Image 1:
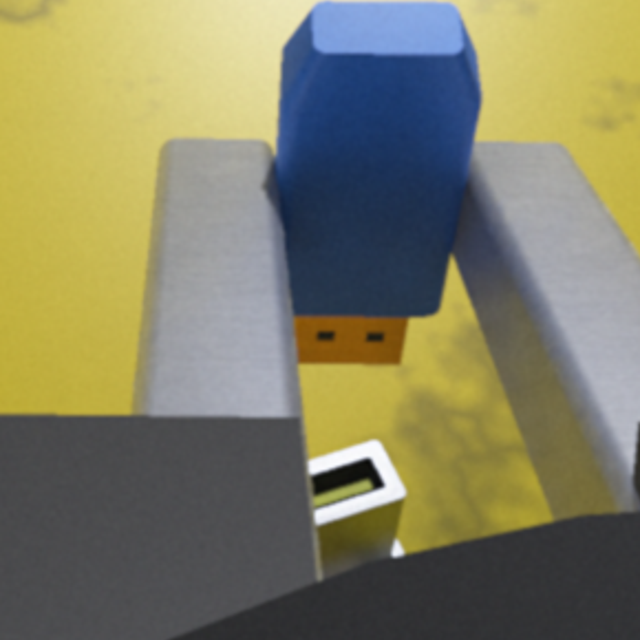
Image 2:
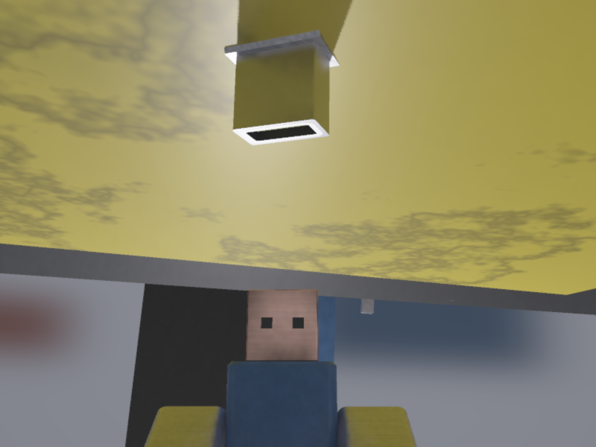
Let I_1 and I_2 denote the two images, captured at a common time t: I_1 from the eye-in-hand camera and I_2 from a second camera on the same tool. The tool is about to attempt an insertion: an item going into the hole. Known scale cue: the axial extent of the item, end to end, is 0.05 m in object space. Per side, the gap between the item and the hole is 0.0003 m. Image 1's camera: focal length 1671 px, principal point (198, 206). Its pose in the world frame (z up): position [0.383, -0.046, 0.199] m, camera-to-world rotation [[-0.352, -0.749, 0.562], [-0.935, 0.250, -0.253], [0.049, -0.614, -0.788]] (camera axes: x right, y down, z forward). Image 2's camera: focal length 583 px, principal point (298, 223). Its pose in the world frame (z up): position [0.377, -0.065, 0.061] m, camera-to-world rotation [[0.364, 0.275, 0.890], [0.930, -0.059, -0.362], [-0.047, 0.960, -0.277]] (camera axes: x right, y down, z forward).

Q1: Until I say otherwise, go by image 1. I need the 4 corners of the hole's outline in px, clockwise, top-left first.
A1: (278, 484), (370, 455), (388, 487), (294, 518)
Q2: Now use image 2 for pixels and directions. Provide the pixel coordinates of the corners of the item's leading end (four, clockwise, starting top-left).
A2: (247, 289), (318, 289), (317, 293), (249, 293)
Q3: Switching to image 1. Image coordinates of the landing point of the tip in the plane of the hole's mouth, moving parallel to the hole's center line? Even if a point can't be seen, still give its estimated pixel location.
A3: (324, 492)
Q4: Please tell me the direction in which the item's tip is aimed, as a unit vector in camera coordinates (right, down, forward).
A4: [0.00, 0.62, 0.78]
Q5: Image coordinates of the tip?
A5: (345, 348)
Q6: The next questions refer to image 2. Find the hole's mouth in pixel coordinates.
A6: (281, 133)
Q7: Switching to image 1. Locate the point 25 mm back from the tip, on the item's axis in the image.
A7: (363, 207)
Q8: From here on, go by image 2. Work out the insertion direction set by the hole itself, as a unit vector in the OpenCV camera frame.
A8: [0.02, -0.98, 0.21]
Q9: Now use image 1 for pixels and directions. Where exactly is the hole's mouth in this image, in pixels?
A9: (333, 486)
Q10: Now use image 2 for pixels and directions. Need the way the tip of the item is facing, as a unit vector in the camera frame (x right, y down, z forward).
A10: [0.00, -0.96, 0.27]
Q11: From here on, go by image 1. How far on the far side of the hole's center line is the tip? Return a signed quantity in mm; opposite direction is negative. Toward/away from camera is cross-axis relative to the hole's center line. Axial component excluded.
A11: -1.1
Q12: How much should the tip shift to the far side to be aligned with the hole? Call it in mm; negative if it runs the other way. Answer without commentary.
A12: 1.1
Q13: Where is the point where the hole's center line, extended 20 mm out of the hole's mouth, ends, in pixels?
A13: (347, 391)
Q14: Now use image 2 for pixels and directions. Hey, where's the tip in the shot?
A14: (283, 291)
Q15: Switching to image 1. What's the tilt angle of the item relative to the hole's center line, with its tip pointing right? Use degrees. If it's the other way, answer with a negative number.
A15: 1
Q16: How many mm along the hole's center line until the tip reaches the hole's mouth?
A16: 29.4 mm
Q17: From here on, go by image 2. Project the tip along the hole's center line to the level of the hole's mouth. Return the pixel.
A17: (286, 131)
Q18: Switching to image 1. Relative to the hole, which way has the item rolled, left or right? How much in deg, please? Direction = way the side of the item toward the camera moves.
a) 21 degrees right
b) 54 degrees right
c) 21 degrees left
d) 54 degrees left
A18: c
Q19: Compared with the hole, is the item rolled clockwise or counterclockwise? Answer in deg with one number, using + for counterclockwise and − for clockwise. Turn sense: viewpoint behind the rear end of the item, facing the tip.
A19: -21
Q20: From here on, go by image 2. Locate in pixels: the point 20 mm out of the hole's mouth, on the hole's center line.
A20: (278, 238)
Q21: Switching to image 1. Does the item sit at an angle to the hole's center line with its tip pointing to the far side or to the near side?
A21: far side
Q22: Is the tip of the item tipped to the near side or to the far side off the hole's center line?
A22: far side
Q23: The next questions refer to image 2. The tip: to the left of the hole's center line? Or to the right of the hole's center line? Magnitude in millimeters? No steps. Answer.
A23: 1.0 mm right
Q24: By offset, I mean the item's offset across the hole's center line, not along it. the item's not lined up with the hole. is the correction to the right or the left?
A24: to the left
